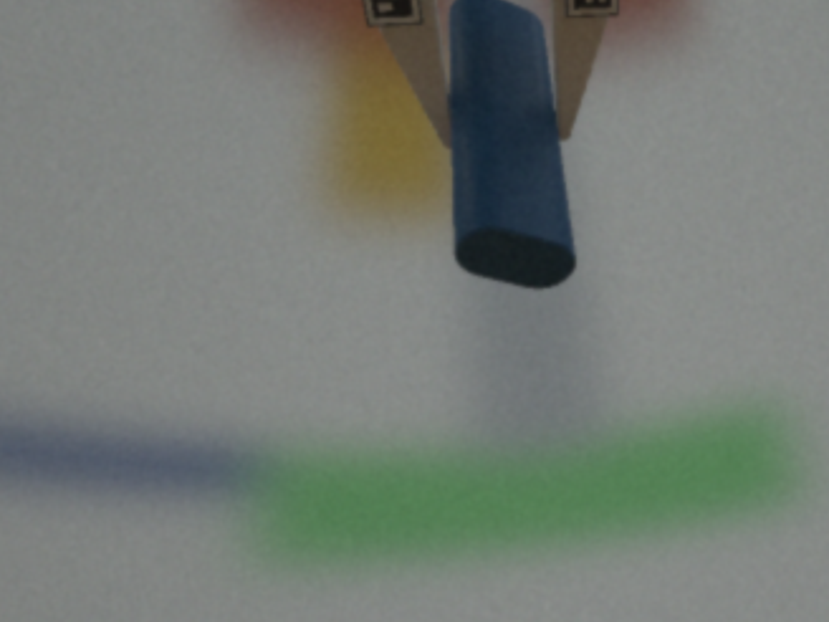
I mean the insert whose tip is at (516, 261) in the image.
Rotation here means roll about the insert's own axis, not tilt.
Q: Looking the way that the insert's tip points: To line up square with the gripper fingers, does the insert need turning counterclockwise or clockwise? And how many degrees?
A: 26° clockwise

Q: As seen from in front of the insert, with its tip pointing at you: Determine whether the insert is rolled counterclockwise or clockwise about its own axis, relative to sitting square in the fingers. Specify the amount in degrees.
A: 26° clockwise

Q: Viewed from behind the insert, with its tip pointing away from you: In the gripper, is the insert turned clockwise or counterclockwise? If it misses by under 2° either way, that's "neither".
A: Counterclockwise
